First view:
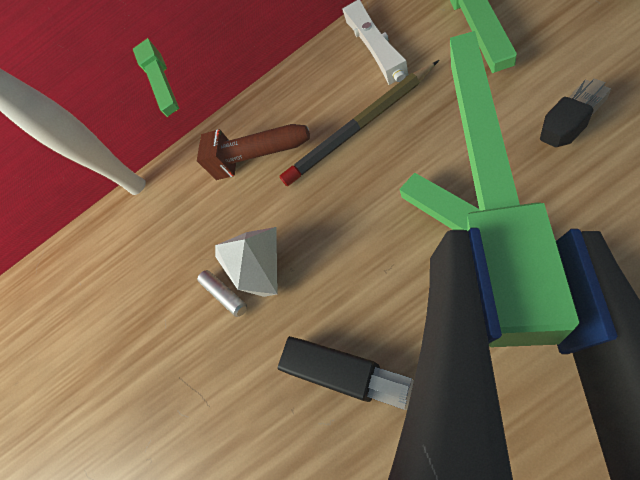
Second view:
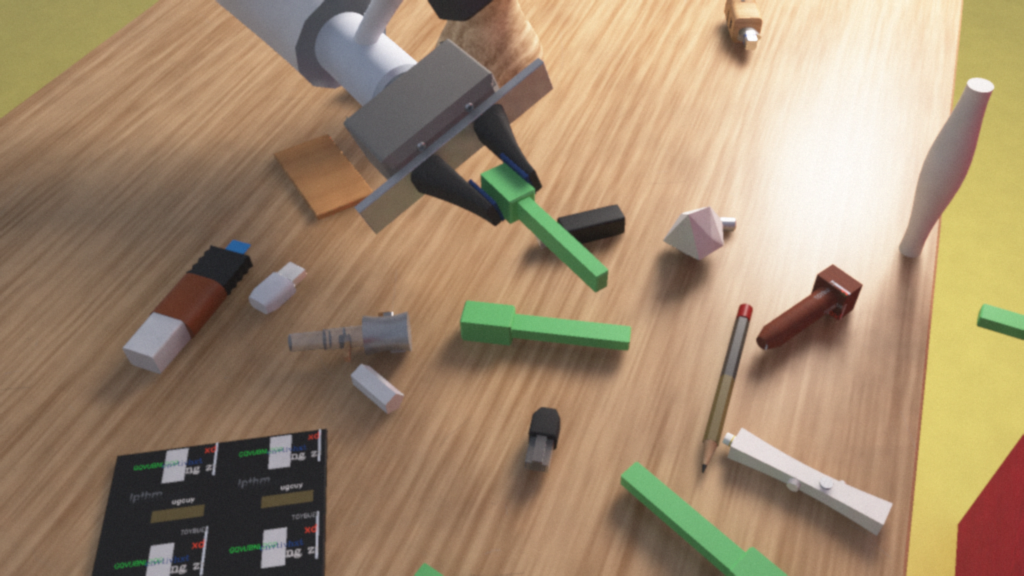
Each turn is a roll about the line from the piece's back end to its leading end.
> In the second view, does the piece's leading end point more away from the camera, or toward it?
toward
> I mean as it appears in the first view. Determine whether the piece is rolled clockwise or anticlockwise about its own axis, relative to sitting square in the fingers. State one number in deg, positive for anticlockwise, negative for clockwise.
20
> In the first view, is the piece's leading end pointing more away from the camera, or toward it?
away
